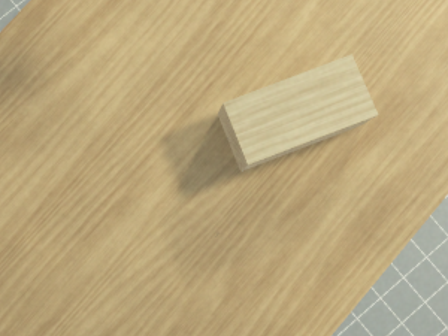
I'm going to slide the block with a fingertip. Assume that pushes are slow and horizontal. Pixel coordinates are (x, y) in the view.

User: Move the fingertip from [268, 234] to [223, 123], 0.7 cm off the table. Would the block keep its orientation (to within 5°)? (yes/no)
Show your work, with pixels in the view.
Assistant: In the view, it goes mostly up.
The center of mass is at [294, 114]. Projected to the push's height, it's at [291, 117].
The push's line passes left of the center of mass.
Pushing up, left of the center of mass, turns it clockwise.
Answer: no
